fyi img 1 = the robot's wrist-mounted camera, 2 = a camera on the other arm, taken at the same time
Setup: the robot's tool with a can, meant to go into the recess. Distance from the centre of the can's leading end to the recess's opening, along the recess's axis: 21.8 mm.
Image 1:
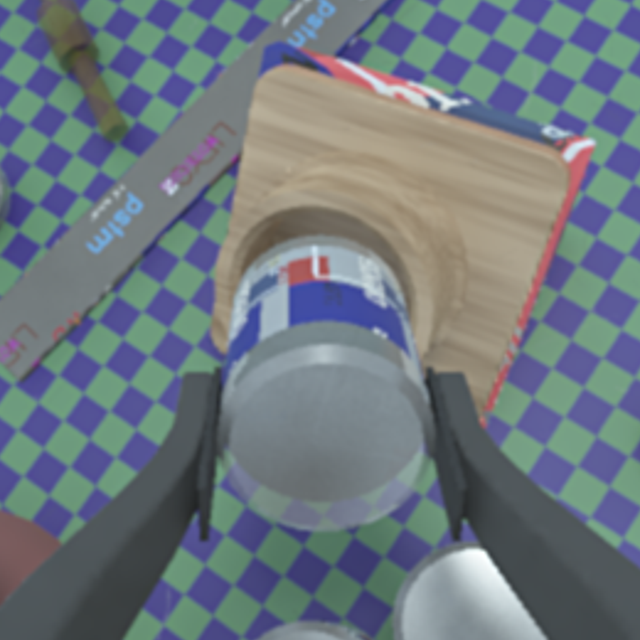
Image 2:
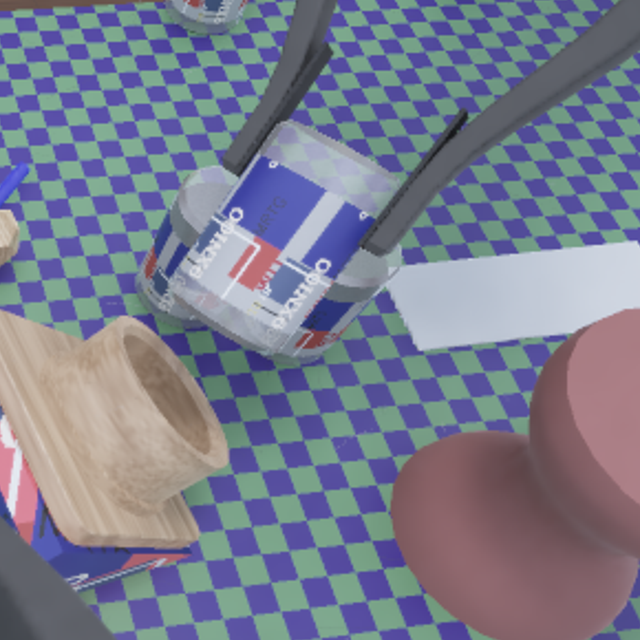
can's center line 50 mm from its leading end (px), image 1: [326, 447]
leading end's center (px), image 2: [217, 323]
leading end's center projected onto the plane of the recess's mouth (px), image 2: [149, 368]

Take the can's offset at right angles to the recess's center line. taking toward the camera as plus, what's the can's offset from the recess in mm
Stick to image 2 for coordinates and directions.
+6.7 mm

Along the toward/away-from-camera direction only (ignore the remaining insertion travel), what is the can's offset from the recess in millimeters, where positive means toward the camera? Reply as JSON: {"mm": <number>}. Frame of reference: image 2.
{"mm": 6.7}
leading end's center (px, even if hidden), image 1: [318, 313]
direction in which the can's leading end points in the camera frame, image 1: [0.00, -0.49, 0.87]
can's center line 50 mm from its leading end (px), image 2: [342, 152]
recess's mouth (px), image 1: [319, 303]
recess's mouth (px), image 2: [173, 389]

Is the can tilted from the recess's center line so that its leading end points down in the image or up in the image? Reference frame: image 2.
down

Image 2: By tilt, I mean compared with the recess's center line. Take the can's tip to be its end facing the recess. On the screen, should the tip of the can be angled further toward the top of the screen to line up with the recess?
Yes
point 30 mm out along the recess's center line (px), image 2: [268, 328]
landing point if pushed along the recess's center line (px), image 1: [352, 275]

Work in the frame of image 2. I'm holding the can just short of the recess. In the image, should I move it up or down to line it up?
down

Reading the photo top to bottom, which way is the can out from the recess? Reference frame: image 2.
Toward the top

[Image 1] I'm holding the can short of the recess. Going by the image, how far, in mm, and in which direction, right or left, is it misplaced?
7.4 mm, right

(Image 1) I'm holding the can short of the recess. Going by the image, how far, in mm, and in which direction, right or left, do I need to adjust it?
7.4 mm, left
